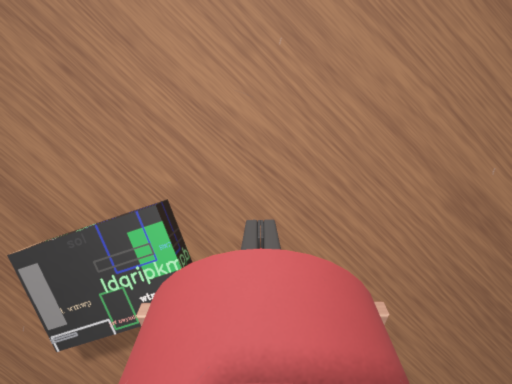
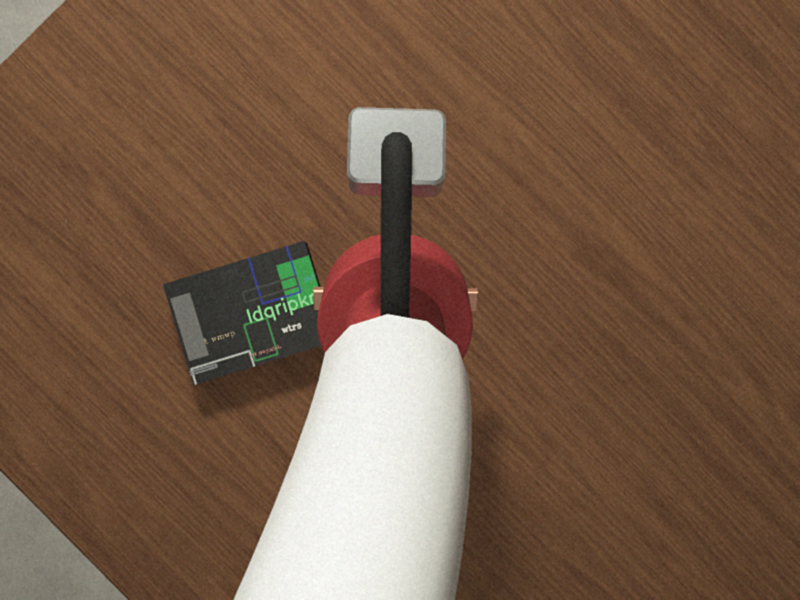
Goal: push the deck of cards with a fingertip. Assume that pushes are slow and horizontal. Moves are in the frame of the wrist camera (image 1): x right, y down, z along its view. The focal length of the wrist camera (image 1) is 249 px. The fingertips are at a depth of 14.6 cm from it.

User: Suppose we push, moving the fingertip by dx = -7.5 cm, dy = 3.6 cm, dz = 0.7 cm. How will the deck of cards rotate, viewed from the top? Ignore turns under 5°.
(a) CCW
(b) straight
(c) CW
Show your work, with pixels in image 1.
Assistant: The push goes from (260, 226) to (137, 283).
In image 1, it goes mostly left.
The center of mass is at (112, 274). Projected to the push's height, it's at (109, 277).
The push's line passes below the center of mass.
Pushing left, below the center of mass, turns it clockwise.
Answer: c

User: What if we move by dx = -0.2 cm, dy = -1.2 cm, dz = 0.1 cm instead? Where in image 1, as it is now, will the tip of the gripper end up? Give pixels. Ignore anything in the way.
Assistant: (257, 205)

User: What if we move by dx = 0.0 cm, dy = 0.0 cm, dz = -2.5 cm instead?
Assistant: (261, 233)
